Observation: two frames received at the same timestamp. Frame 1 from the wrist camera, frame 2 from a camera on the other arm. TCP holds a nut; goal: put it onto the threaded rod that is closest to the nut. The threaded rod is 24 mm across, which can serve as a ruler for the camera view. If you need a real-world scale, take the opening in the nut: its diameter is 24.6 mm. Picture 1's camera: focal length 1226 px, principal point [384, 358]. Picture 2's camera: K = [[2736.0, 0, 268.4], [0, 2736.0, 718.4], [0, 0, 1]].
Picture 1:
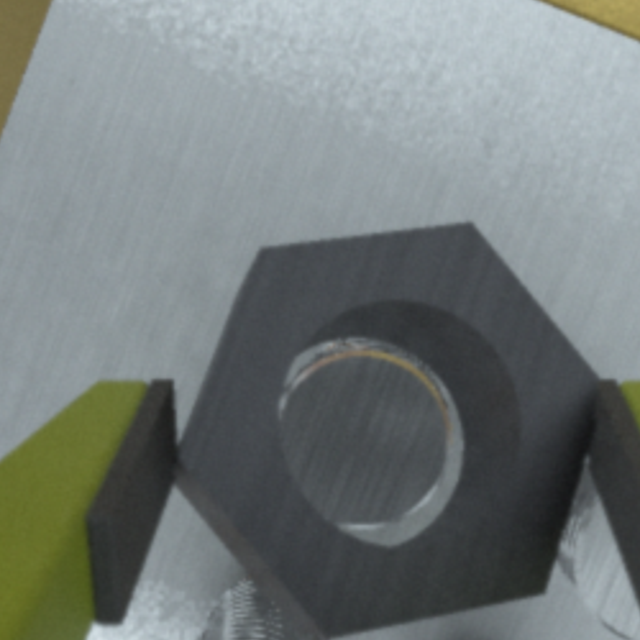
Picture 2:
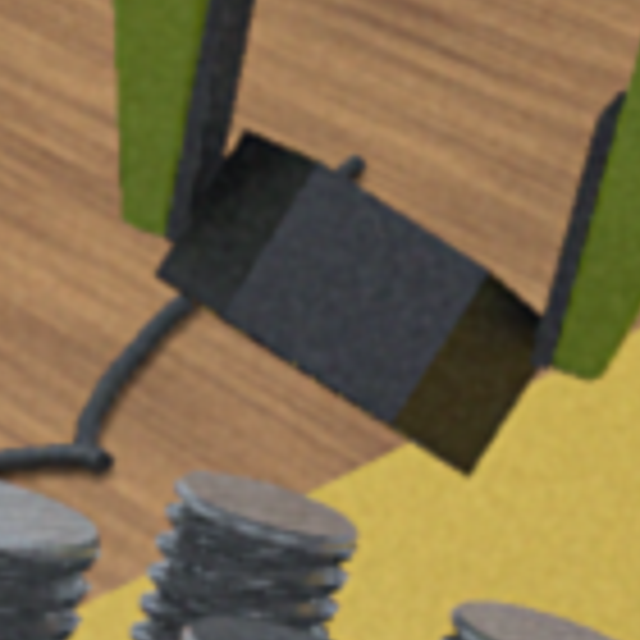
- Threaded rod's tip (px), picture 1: [361, 440]
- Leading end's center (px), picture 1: [360, 443]
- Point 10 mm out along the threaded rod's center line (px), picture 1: [360, 451]
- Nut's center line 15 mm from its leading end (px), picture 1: [390, 427]
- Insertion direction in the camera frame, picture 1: [0.00, -0.06, 1.00]
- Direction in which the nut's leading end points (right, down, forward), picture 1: [-0.23, 0.17, 0.96]
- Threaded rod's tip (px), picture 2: [268, 503]
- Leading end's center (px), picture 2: [310, 377]
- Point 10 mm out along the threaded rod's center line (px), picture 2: [292, 423]
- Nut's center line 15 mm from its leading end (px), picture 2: [379, 269]
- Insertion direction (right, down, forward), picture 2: [-0.28, 0.92, 0.29]
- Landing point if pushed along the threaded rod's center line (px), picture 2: [273, 501]
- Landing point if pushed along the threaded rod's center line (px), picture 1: [362, 427]

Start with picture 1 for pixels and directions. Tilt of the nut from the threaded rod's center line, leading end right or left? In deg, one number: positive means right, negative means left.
-13

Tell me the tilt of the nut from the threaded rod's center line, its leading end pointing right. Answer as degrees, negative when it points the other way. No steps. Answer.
-13

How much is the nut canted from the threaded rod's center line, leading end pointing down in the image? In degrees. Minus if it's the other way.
13

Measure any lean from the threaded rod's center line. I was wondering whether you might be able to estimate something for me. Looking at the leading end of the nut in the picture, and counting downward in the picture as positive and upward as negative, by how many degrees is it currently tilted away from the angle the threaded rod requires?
+13°

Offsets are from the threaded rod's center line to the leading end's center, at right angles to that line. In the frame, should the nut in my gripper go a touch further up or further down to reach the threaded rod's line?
down

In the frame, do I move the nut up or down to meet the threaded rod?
down
